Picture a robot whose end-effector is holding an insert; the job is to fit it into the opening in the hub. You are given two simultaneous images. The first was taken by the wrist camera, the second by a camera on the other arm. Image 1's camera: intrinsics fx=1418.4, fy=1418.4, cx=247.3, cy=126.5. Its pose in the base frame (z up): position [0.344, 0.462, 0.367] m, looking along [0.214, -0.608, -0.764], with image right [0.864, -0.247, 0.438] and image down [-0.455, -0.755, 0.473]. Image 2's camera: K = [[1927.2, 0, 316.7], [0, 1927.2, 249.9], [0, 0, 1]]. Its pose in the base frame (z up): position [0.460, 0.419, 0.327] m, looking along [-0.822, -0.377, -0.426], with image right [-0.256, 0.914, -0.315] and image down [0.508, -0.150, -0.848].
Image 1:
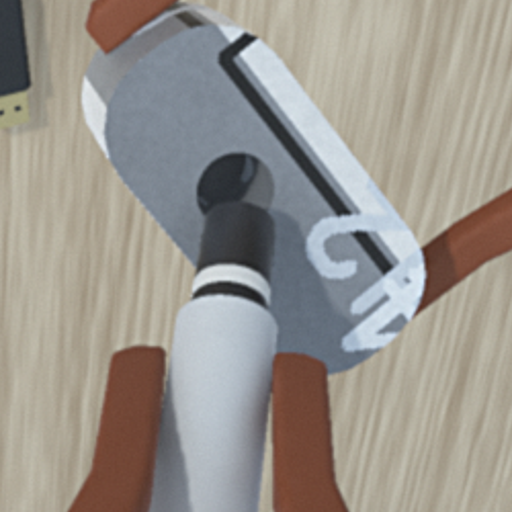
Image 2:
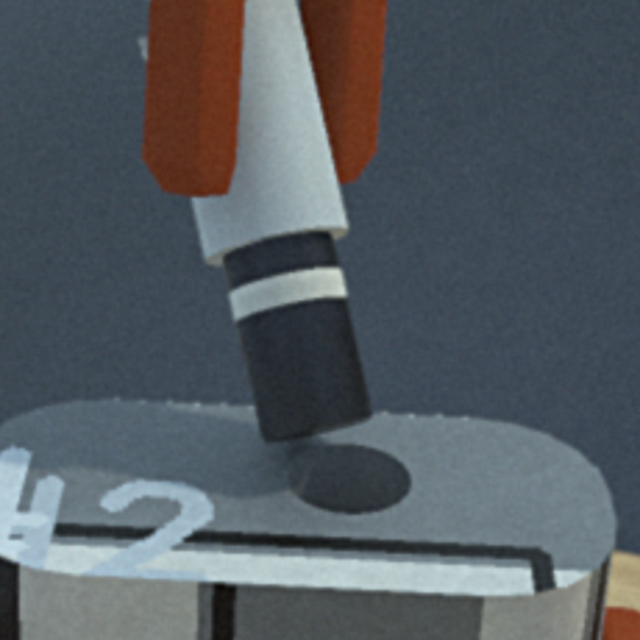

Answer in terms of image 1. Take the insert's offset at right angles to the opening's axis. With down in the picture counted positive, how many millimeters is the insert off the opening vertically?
2.6 mm

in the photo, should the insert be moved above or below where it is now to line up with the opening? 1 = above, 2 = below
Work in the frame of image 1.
1

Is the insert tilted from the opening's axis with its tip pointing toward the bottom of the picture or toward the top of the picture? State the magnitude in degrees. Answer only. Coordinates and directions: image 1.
up, 34°

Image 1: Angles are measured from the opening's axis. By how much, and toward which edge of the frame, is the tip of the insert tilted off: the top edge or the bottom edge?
34° toward the top edge

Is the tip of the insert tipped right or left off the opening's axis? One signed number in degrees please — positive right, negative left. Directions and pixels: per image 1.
17

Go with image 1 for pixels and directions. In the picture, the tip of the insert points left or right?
right
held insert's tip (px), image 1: (240,223)
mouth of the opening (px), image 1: (235,191)
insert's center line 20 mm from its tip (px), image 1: (216,403)
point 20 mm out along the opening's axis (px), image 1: (291,254)
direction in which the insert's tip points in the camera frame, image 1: [0.10, -0.73, 0.68]
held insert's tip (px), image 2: (318,431)
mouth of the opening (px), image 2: (348,477)
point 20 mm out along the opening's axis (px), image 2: (368,183)
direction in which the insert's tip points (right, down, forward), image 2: [0.22, 0.96, -0.16]
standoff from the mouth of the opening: 2.2 mm
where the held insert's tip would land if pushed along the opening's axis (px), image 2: (316,461)
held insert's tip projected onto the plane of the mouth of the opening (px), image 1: (234,217)
